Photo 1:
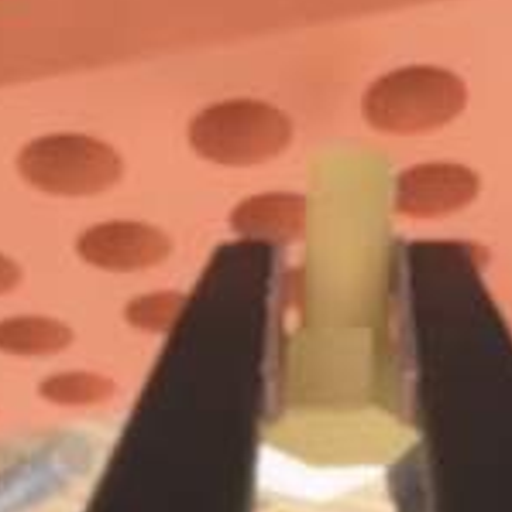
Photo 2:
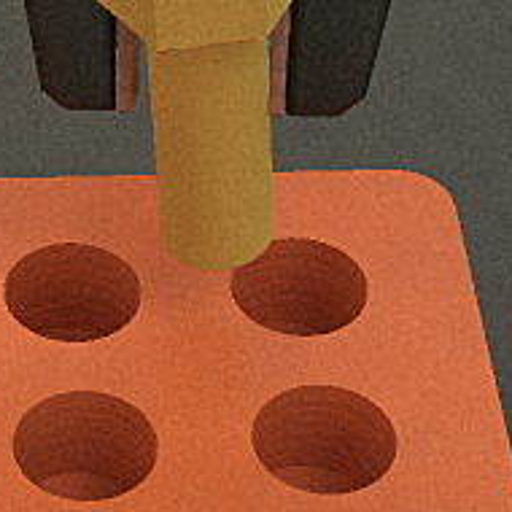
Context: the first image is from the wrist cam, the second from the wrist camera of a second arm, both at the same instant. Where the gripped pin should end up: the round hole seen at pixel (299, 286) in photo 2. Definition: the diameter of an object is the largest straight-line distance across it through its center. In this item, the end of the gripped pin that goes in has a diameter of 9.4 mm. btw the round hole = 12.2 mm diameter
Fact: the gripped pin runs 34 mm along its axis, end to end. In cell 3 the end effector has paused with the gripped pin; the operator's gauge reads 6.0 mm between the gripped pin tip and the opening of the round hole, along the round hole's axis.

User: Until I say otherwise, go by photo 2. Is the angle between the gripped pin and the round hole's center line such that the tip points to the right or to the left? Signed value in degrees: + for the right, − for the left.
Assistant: +8
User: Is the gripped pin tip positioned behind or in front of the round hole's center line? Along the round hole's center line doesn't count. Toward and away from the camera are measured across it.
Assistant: In front
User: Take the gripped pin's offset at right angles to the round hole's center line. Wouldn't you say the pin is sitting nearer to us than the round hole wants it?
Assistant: Yes
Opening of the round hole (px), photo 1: [414, 101]
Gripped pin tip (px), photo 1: [352, 160]
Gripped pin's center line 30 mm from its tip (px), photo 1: [340, 405]
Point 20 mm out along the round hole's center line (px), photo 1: [438, 249]
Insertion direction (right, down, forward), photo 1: [-0.11, -0.84, 0.53]
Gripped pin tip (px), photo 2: [218, 243]
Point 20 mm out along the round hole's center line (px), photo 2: [330, 101]
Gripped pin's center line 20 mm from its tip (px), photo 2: [207, 46]
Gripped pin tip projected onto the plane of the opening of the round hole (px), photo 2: [212, 294]
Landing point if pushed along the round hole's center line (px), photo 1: [347, 118]
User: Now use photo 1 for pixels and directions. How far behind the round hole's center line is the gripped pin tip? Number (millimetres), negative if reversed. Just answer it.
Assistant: +1.3
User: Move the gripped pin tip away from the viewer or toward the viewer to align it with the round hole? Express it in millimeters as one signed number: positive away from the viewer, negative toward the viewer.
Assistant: -1.3
